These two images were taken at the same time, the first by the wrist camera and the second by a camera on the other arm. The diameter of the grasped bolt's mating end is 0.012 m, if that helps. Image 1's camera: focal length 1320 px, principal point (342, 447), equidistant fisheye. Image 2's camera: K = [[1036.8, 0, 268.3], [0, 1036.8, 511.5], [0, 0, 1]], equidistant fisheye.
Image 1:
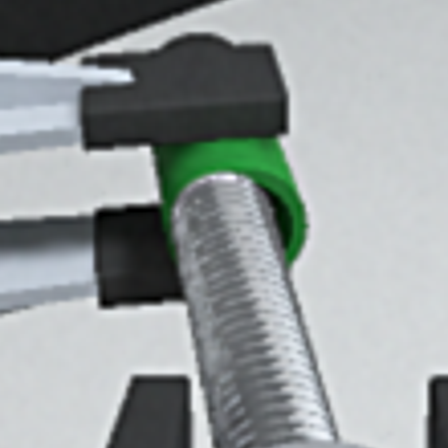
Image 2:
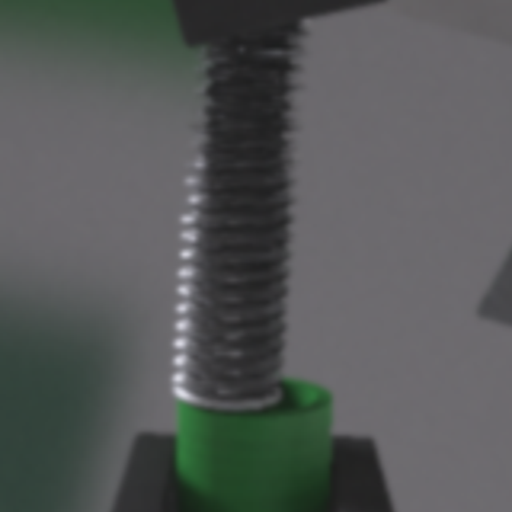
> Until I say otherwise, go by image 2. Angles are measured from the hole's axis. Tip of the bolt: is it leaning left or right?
Left.
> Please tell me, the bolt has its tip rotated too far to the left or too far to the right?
Too far to the left.
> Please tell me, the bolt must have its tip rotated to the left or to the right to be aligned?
To the right.
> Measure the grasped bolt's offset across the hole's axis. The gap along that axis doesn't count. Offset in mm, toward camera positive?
2.2 mm
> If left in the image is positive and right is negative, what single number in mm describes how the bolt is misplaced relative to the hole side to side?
+3.0 mm
